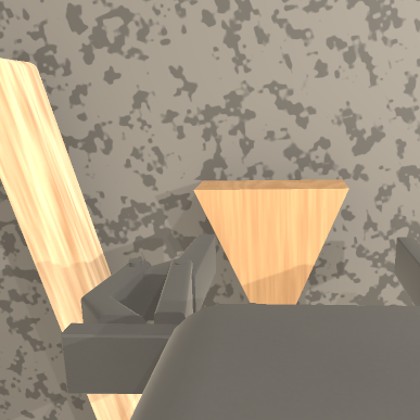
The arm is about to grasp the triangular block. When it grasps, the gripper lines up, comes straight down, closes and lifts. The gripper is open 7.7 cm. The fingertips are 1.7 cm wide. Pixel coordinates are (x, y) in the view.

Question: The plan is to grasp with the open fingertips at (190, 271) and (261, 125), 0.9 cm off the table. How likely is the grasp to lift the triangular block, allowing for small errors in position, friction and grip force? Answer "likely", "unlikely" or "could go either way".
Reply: could go either way
